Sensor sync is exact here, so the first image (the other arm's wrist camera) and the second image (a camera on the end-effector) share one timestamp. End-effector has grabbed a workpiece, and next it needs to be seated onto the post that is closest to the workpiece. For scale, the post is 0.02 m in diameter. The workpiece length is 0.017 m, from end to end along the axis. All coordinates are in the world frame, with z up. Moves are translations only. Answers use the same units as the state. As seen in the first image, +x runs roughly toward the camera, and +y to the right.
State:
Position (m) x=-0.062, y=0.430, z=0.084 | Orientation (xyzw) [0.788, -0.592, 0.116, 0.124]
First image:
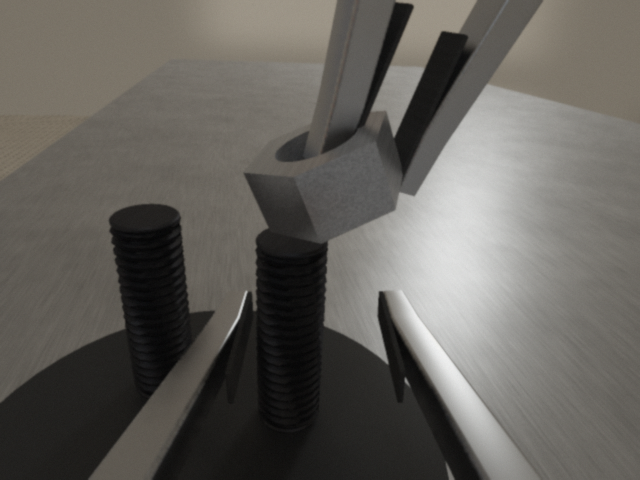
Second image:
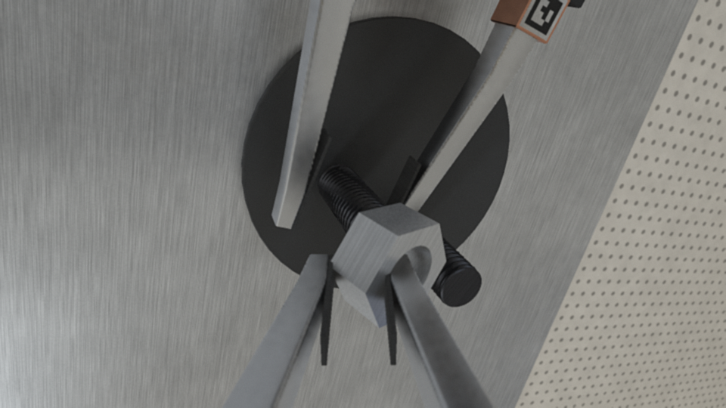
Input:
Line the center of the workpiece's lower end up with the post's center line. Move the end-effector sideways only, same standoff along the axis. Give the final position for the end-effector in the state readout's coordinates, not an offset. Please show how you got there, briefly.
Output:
Now at x=-0.062, y=0.430, z=0.084
Move by x=-0.003, y=-0.011, z=0.000
x: -0.062 - 0.003 = -0.065
y: 0.430 - 0.011 = 0.419
z: 0.084 + 0.000 = 0.084
=> x=-0.065, y=0.419, z=0.084
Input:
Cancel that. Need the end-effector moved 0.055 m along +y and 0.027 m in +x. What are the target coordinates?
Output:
x=-0.035, y=0.485, z=0.084
